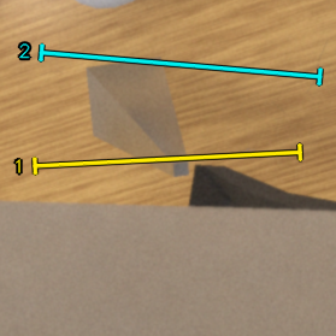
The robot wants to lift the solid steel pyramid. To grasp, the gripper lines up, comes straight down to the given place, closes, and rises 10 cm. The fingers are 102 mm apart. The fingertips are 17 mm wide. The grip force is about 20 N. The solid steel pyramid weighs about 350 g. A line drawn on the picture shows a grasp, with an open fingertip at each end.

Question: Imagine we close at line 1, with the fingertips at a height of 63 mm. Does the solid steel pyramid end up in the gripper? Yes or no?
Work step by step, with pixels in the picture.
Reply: Open fingertips: [35, 166] and [300, 152]
Way in: clear.
The fingers overlap it by 19 mm from their tips.
Width at the pads: 12 mm
Once gripped, the pads press on it about 10° from head-on.
Weight: about 350 g
Center of mass: [138, 112], 1 mm horizontally from the middle of where it's gripped
The pads can hold that.
Answer: Yes
